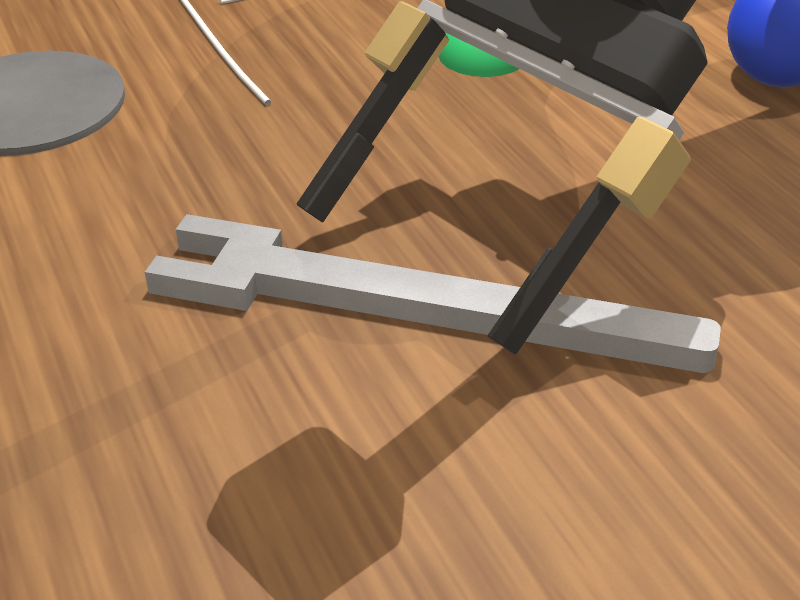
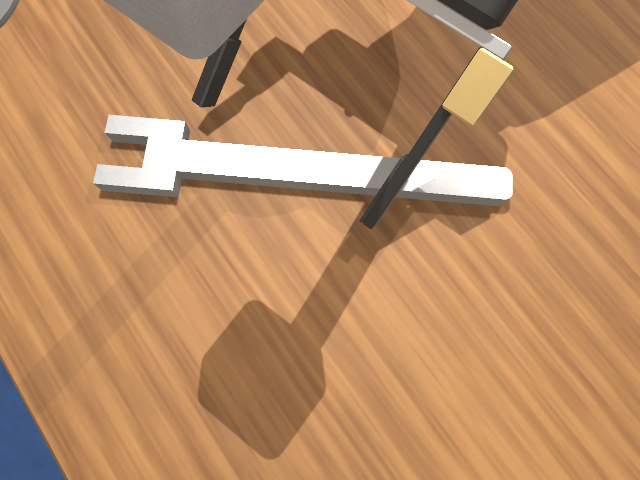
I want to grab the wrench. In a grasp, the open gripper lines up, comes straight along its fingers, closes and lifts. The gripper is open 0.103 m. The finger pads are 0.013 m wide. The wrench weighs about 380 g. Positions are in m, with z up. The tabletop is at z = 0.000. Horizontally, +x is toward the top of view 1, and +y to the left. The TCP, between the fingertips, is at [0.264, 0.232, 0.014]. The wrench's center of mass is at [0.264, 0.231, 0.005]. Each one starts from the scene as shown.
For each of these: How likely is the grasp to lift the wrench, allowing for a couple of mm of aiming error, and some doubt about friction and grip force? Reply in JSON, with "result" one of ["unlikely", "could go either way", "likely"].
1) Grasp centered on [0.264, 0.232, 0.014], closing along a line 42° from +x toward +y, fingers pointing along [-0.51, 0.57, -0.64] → {"result": "unlikely"}
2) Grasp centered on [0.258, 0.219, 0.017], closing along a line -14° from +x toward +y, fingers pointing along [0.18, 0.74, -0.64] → {"result": "could go either way"}
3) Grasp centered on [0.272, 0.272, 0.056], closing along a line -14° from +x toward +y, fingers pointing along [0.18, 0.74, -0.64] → {"result": "unlikely"}
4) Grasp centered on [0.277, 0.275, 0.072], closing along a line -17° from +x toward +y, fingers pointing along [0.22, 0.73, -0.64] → {"result": "unlikely"}
